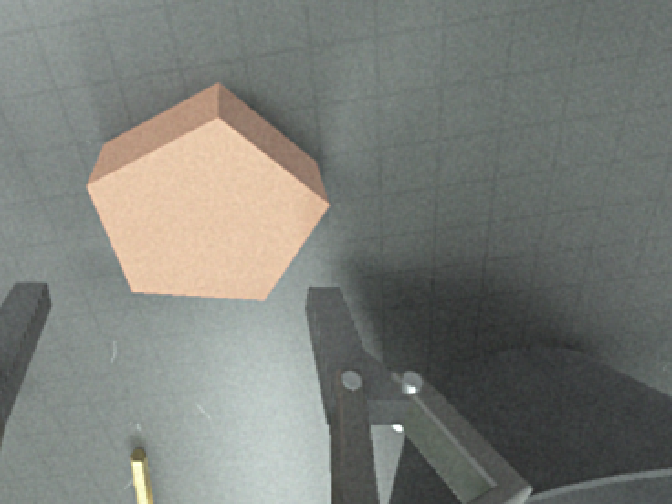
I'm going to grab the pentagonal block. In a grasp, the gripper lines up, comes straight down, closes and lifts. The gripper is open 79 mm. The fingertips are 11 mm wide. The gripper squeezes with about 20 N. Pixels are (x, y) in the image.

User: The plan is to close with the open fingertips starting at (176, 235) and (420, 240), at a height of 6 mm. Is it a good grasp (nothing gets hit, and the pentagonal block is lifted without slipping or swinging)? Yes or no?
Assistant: No
